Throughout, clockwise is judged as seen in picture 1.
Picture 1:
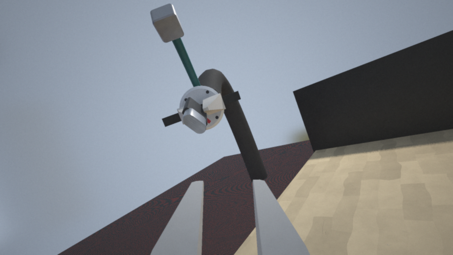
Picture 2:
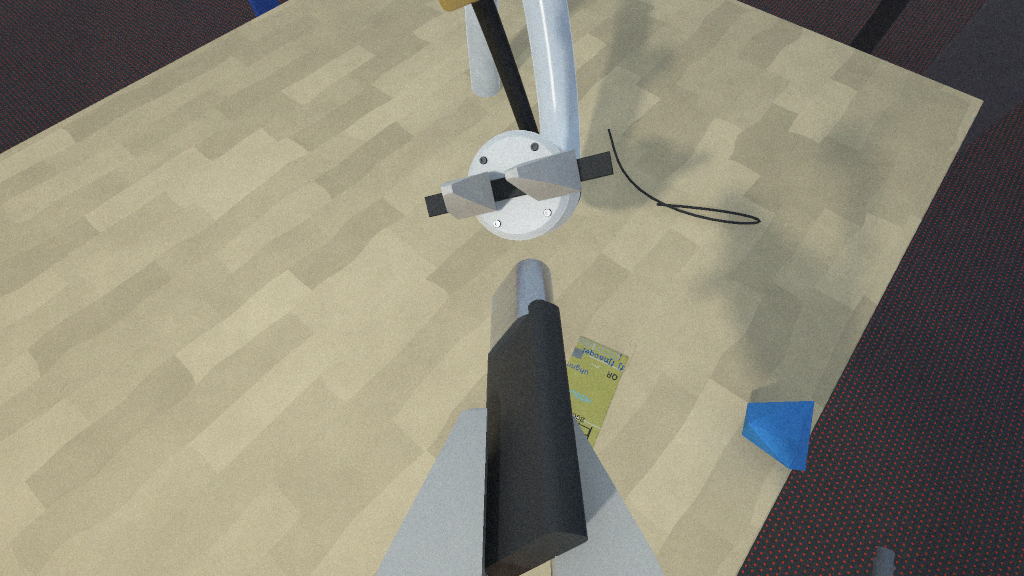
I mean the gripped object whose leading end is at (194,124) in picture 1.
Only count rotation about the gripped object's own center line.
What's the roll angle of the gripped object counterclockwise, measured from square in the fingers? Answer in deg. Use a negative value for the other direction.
31
